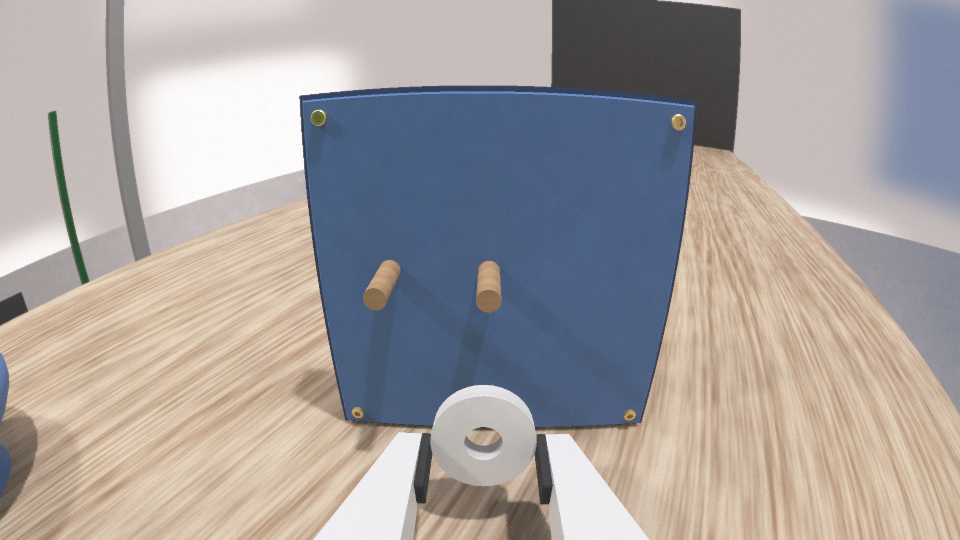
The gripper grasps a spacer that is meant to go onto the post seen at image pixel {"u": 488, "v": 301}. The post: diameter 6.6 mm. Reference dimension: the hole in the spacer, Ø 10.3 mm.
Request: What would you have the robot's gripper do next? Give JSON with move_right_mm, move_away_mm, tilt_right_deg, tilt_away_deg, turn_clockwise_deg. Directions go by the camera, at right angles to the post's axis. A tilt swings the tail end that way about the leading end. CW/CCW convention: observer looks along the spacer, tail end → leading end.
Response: {"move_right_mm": 0.7, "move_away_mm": -34.9, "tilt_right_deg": 0, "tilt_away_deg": 16, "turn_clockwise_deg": 0}
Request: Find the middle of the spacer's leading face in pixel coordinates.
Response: (483, 430)
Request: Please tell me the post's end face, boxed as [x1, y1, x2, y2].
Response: [476, 289, 501, 312]
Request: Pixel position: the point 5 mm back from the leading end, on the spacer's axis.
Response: (483, 438)
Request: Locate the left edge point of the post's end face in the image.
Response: (476, 301)
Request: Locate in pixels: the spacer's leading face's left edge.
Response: (433, 428)
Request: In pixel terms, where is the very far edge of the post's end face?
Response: (488, 312)
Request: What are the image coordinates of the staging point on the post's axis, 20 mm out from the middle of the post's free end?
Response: (488, 342)
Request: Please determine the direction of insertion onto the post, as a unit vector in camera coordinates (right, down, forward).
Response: [0.02, -0.39, 0.92]
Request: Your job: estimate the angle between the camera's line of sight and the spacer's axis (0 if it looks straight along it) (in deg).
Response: 28
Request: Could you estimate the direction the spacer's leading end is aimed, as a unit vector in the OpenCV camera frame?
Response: [0.02, -0.12, 0.99]
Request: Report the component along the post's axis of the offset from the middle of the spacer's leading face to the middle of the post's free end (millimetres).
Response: 11.5
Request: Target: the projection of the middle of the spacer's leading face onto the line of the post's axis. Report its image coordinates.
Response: (488, 323)
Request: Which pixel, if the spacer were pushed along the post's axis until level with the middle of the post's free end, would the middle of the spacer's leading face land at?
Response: (484, 404)
